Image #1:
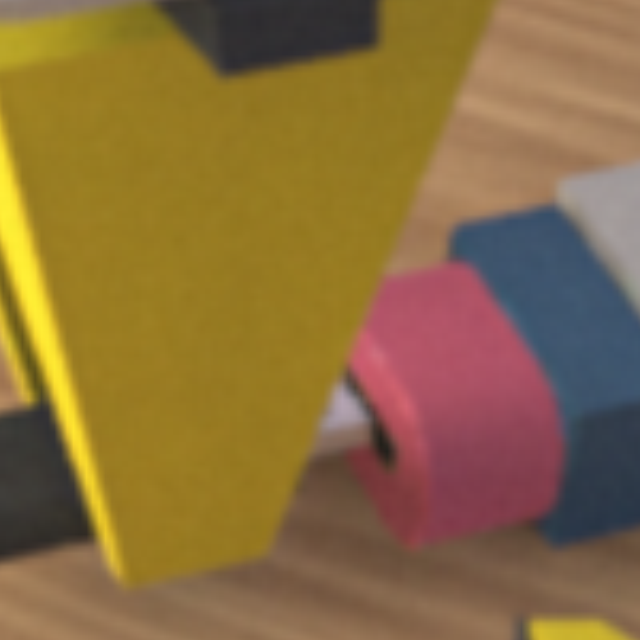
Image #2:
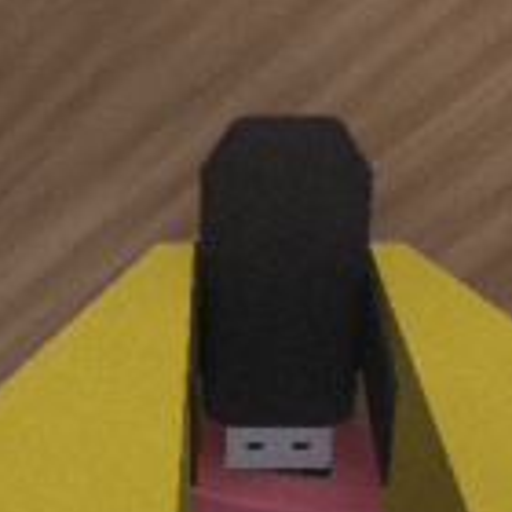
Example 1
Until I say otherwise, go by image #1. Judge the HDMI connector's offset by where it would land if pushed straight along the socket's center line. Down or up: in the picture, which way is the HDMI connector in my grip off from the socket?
up

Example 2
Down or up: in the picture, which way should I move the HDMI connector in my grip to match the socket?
down

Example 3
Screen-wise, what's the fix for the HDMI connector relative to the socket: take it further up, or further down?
Take it further down on the screen.

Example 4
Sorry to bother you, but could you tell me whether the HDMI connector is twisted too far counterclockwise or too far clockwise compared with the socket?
Counterclockwise

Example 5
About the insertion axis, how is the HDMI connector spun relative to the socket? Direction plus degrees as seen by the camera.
CCW 12°

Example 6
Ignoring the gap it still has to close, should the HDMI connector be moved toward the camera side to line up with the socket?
No

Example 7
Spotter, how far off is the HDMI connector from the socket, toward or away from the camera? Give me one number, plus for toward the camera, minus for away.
+2.4 mm

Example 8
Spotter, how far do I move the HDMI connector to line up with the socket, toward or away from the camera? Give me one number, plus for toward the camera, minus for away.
-2.4 mm
